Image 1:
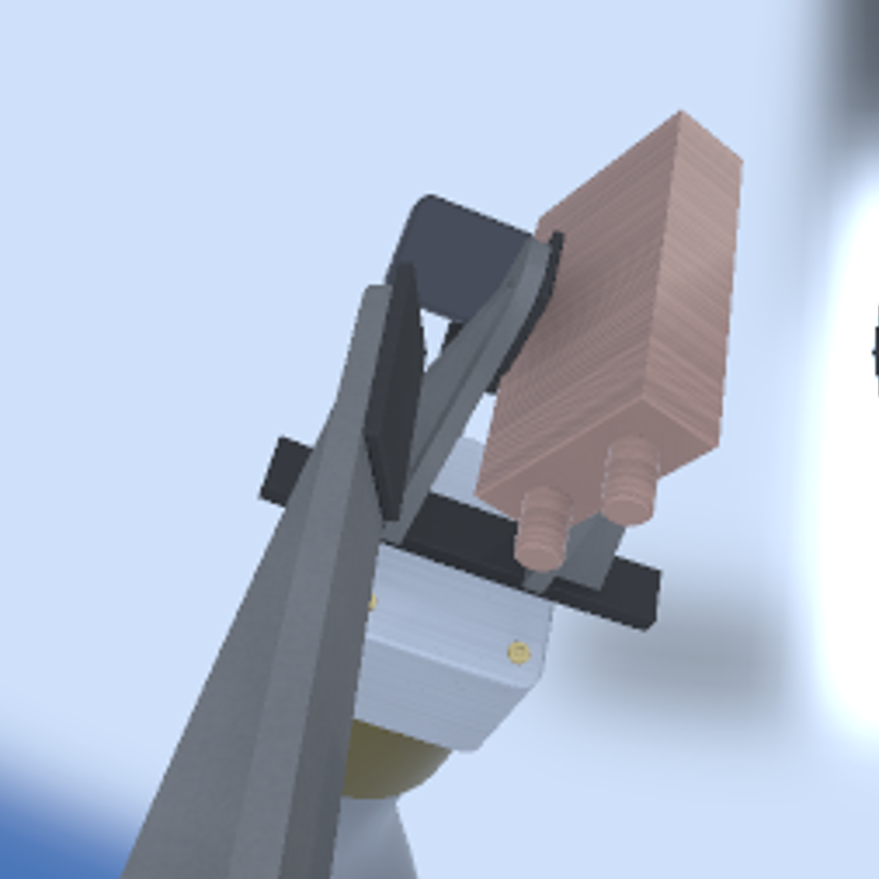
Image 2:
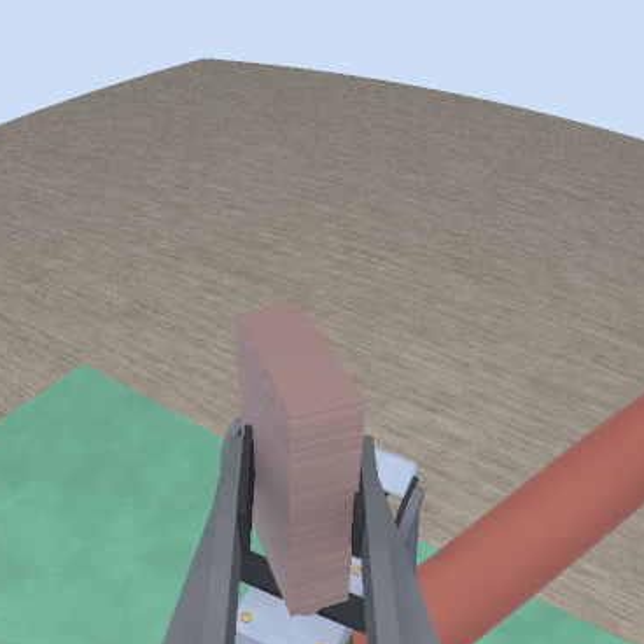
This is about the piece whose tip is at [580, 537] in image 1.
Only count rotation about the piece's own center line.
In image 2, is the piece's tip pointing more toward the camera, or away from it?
Away
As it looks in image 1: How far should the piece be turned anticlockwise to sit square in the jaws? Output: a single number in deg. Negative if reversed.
19
